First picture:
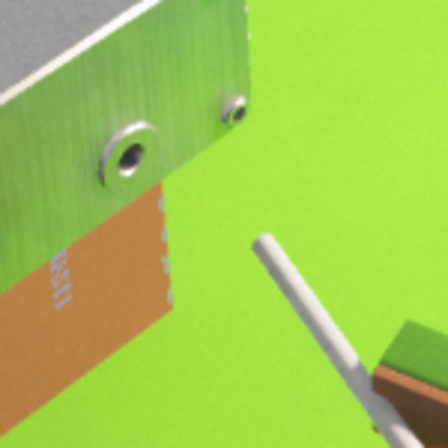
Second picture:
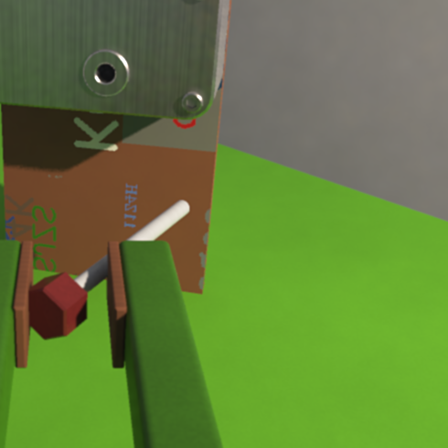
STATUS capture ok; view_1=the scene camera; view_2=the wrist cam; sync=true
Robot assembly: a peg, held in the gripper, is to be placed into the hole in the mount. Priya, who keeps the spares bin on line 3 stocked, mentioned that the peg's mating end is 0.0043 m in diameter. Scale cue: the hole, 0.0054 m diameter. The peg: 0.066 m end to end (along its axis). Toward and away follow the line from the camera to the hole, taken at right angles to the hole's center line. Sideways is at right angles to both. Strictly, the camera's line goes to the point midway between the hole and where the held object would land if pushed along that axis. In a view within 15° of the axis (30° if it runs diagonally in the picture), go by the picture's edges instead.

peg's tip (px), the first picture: (262, 243)
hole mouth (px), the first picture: (131, 158)
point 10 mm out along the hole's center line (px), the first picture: (172, 188)
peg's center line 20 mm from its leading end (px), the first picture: (315, 318)
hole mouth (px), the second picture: (105, 73)
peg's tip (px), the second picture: (182, 207)
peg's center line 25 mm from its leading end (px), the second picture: (138, 241)
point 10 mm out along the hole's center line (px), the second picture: (96, 82)
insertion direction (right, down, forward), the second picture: [0.28, -0.40, 0.87]
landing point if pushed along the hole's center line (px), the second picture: (184, 200)
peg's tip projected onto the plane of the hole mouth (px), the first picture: (244, 230)

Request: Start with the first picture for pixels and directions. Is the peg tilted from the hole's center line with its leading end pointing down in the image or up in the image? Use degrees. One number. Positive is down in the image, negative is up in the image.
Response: -15

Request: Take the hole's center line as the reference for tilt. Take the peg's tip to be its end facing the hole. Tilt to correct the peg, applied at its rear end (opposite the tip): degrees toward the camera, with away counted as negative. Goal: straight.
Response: -10°

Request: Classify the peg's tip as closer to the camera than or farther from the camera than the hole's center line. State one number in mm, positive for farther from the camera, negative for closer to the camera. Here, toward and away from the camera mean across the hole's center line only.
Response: 42.4
